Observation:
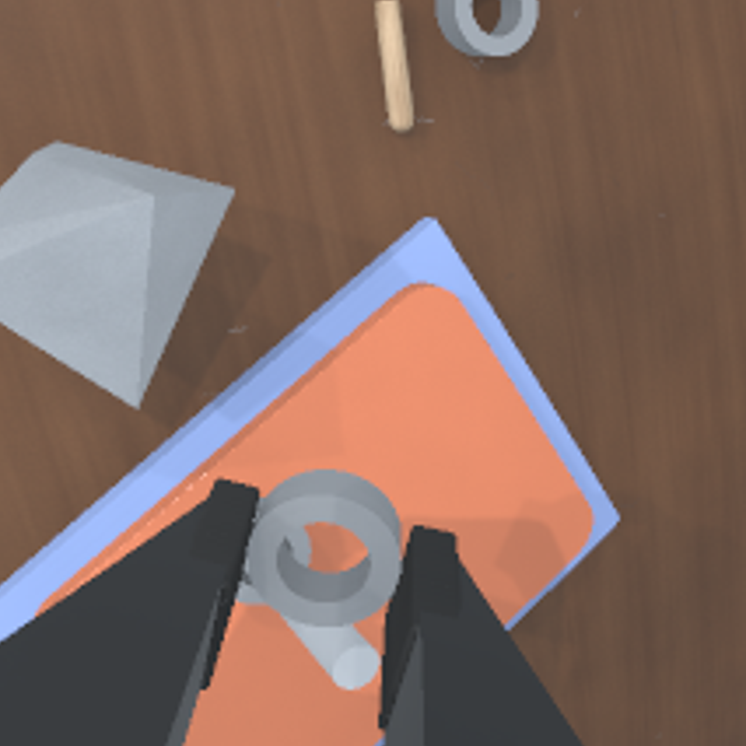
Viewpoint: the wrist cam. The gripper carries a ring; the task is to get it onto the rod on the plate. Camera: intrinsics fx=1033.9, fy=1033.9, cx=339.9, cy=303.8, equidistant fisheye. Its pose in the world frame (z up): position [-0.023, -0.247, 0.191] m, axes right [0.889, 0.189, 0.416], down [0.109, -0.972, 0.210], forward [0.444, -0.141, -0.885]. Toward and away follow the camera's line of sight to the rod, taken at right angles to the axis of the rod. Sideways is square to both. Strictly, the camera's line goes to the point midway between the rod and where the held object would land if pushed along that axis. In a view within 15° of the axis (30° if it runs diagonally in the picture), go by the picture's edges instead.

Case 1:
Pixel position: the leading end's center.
(328, 534)
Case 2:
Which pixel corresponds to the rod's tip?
(356, 667)
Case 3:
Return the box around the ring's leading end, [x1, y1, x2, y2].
[255, 468, 401, 596]
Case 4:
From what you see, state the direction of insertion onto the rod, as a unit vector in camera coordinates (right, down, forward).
[-0.42, -0.21, 0.88]
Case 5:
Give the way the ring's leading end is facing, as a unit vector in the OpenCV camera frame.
[0.07, -0.28, 0.96]
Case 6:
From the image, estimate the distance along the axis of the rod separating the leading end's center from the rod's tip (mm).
10.9
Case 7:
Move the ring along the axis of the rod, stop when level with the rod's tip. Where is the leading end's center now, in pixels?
(298, 505)
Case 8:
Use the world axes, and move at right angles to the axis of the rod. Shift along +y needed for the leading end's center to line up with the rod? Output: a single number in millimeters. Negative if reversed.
-28.9
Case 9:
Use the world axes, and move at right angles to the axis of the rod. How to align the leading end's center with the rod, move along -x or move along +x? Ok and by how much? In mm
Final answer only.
16.1 mm +x
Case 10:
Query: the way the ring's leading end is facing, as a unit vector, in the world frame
[0.46, 0.15, -0.88]
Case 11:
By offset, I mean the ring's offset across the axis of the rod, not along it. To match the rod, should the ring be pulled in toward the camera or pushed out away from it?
Pushed out
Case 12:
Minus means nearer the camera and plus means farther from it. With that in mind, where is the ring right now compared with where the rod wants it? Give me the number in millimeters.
-31.4 mm
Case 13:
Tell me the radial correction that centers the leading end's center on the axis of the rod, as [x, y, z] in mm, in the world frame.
[16.1, -28.9, 0.0]
